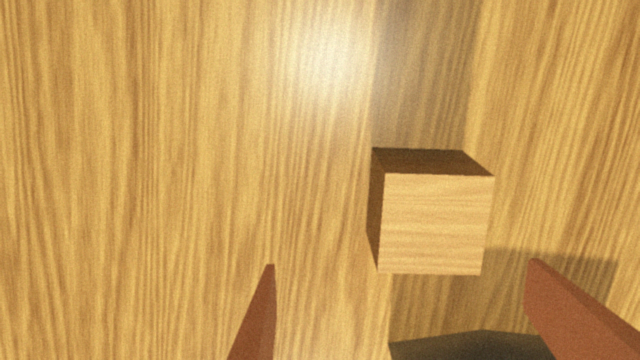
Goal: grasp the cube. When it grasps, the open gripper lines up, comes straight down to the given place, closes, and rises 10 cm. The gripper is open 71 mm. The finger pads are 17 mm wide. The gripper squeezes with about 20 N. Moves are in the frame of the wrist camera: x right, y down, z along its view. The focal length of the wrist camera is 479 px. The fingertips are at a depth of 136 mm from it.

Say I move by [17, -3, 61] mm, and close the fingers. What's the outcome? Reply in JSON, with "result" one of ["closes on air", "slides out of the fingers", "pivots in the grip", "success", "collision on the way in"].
{"result": "success"}

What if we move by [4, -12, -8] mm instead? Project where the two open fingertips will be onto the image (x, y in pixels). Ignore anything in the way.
[288, 251] and [552, 245]

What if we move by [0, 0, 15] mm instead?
[280, 277] and [505, 272]
